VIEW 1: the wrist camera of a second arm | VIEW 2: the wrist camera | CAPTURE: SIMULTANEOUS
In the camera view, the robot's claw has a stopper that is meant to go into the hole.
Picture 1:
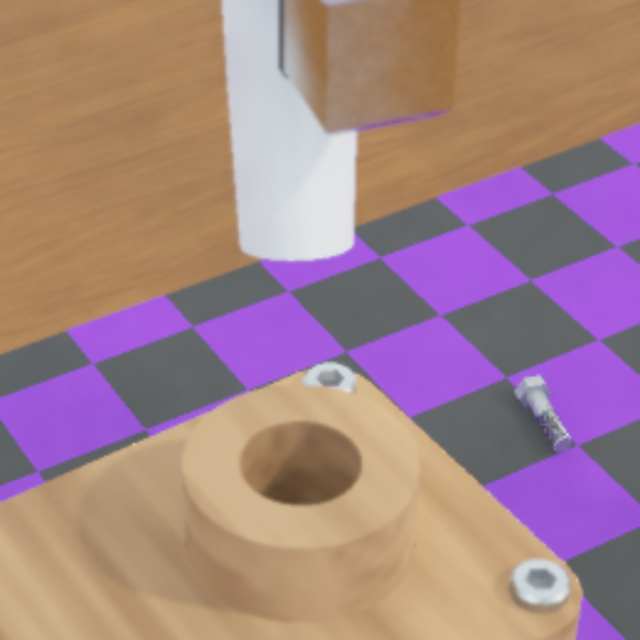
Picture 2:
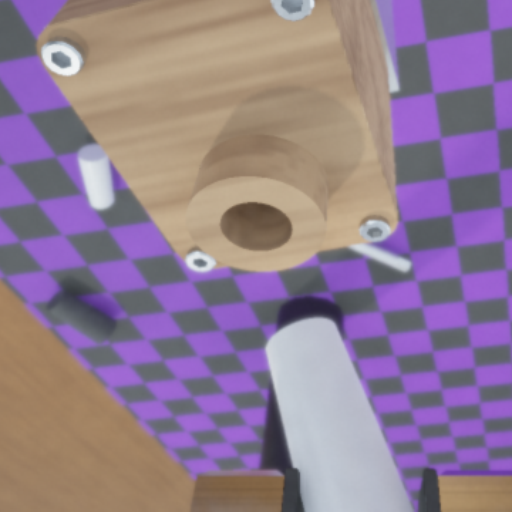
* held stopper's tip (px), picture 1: (296, 244)
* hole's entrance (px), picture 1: (300, 462)
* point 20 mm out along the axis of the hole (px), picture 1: (301, 325)
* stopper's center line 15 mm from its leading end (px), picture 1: (293, 109)
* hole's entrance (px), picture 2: (256, 227)
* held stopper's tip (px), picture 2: (301, 339)
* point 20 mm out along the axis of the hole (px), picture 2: (241, 315)
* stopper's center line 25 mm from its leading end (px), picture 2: (352, 491)
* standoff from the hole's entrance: 22.7 mm
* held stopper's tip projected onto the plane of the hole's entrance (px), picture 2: (310, 238)
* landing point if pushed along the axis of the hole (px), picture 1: (295, 400)
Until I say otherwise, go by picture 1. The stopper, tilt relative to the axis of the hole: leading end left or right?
right
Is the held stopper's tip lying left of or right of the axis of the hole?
left
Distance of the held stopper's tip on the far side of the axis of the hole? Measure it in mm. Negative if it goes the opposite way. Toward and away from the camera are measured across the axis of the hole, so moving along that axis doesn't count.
10.6
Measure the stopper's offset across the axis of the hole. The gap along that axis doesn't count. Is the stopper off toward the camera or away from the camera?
away from the camera
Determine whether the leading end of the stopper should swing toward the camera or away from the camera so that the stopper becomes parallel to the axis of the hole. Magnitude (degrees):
away, 21.1°
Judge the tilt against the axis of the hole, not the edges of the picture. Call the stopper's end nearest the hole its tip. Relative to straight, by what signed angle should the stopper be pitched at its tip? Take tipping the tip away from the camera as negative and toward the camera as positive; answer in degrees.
-21.1°
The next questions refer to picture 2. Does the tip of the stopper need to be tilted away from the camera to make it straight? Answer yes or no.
yes
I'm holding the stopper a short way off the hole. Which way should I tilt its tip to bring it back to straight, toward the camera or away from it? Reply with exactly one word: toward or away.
away
